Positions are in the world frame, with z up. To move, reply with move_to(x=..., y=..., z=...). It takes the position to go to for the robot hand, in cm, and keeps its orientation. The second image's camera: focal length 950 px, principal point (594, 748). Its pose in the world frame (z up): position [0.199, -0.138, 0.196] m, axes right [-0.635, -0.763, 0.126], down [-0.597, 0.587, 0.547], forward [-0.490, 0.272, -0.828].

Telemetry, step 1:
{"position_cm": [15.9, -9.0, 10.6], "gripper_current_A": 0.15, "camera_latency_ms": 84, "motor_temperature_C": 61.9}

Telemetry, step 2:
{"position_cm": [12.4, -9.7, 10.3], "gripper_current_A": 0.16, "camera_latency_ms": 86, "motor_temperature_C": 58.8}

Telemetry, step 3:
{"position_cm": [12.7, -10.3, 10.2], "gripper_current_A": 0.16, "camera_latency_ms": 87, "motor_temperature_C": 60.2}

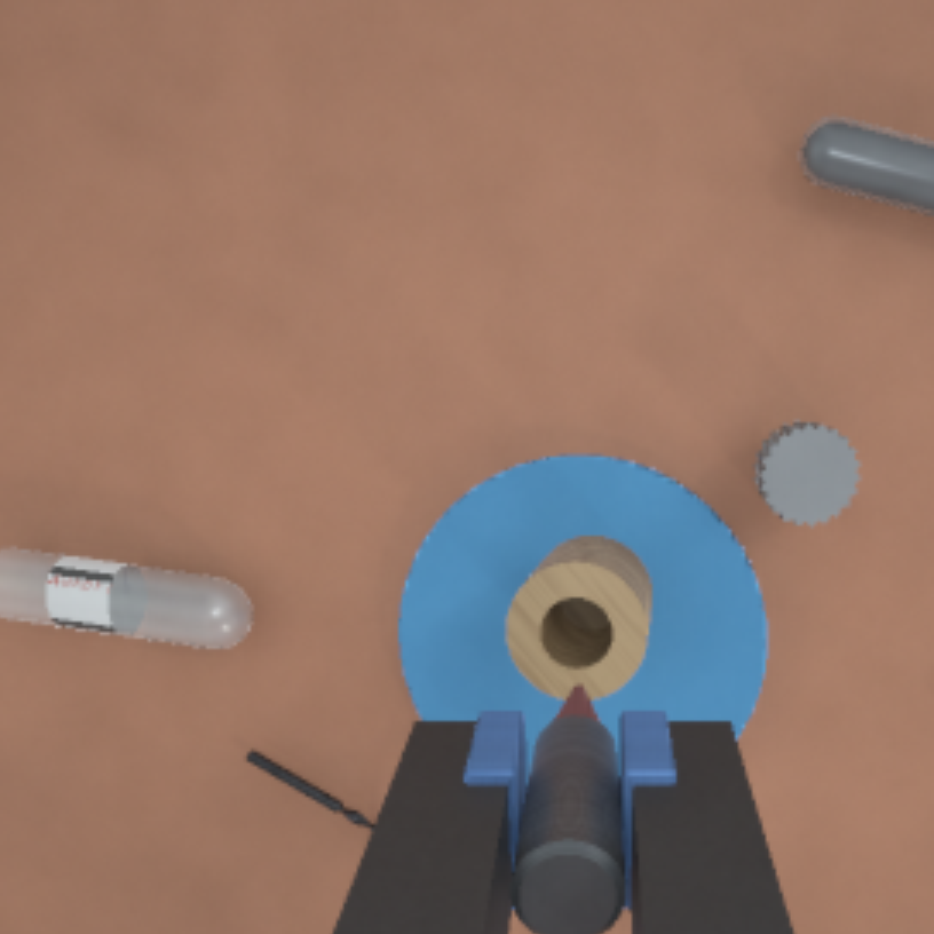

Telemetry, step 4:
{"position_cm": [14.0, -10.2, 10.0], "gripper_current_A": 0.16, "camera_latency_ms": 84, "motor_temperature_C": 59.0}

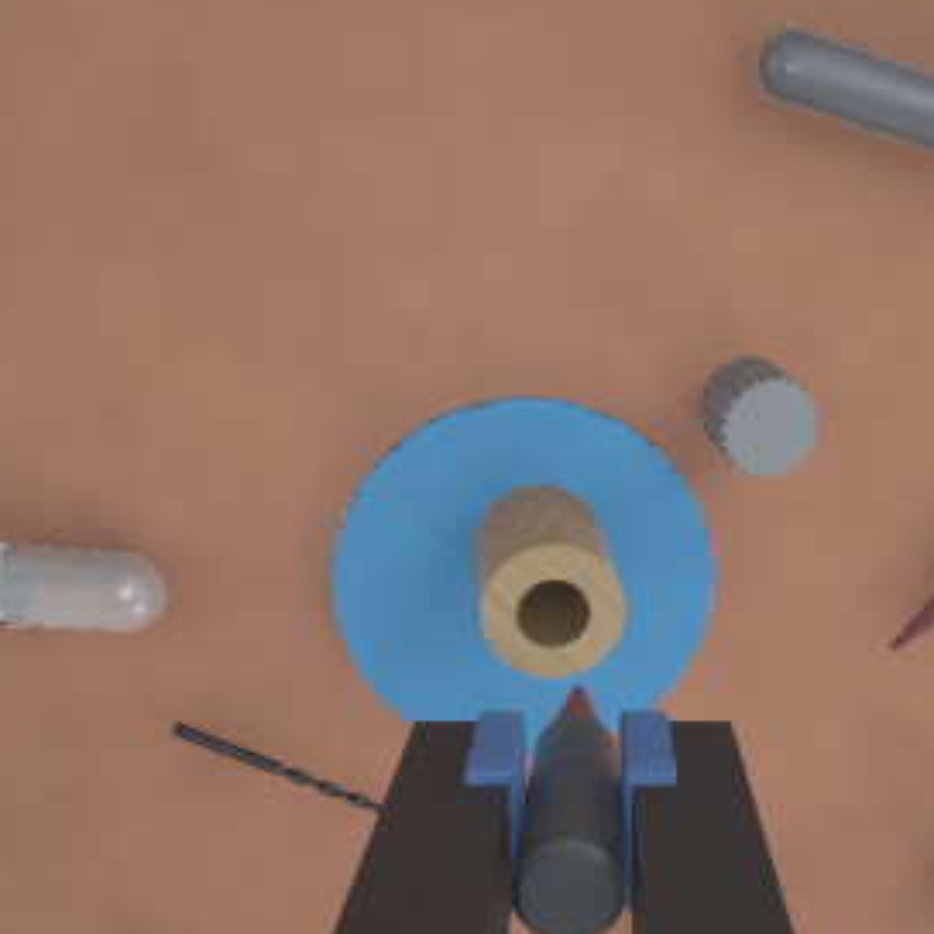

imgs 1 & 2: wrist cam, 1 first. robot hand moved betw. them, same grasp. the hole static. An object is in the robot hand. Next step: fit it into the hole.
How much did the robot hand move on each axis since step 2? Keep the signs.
[1.6, -0.5, -0.3]
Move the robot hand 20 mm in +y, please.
move_to(x=14.0, y=-8.2, z=10.0)
